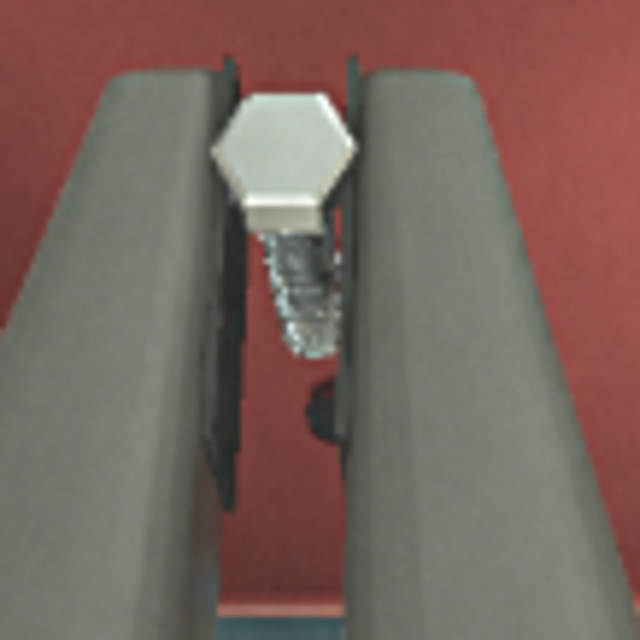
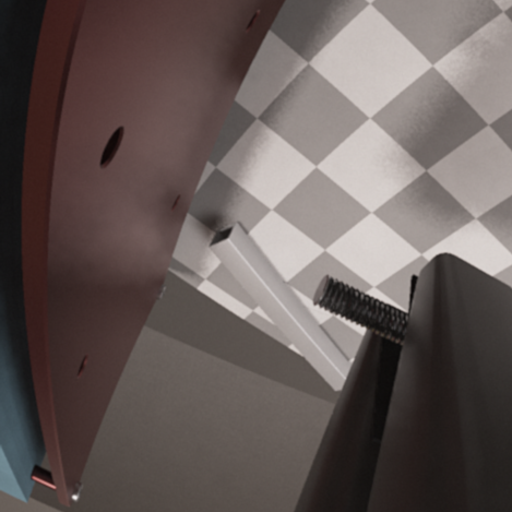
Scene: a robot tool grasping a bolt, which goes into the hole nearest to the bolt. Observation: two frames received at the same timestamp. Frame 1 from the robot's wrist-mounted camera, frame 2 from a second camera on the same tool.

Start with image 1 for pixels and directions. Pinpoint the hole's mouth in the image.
(339, 407)

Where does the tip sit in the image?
(314, 327)

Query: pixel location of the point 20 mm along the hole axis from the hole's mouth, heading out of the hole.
(322, 300)

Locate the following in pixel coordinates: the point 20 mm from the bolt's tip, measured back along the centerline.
(289, 180)

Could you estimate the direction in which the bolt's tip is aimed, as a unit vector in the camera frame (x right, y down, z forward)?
[0.00, 0.50, 0.87]

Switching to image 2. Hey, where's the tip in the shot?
(319, 289)

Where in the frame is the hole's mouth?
(112, 147)

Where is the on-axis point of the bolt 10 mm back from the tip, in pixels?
(394, 324)

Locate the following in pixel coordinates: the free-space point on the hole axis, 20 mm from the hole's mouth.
(257, 219)

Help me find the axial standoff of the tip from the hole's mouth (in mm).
29.7 mm

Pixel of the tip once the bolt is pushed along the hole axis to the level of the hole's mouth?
(87, 176)

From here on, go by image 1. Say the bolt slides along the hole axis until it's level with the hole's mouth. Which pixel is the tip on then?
(341, 485)

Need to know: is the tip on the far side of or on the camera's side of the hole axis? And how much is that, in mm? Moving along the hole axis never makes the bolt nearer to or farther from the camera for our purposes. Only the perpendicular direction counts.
camera's side, 5.6 mm

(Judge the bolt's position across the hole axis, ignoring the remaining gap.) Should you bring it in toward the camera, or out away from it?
Out away from it
